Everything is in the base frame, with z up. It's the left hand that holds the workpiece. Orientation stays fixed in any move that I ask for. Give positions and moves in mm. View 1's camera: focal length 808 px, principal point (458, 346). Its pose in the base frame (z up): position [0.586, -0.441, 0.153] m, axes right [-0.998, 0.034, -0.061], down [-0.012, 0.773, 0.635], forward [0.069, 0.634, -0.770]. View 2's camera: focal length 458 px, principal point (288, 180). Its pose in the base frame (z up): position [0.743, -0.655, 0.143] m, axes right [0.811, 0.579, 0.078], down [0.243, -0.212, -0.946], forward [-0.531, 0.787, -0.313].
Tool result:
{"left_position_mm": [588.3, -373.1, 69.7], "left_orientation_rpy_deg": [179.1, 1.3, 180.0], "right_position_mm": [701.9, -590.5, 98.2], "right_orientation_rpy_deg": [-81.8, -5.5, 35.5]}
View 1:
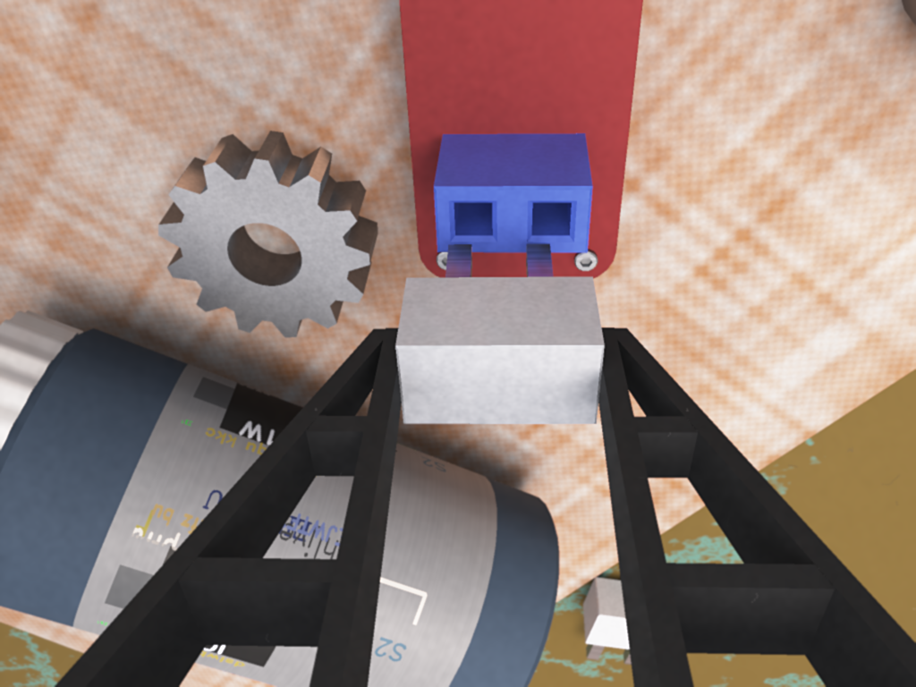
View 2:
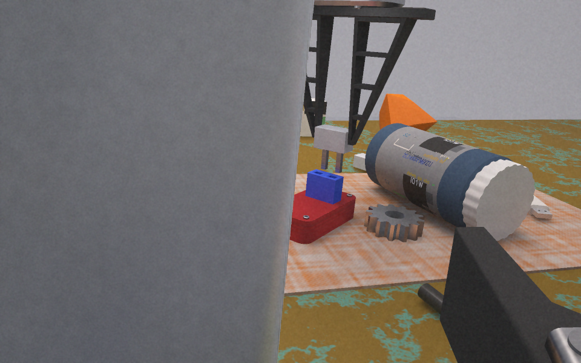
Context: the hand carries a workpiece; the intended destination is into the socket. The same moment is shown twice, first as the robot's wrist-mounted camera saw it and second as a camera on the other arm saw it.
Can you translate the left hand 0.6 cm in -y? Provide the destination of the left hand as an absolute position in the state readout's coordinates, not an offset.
[588.3, -379.1, 69.7]

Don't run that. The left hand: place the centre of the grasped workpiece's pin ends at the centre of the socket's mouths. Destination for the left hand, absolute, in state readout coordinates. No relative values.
[586.3, -377.3, 67.1]

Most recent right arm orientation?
[-81.8, -5.5, 35.5]
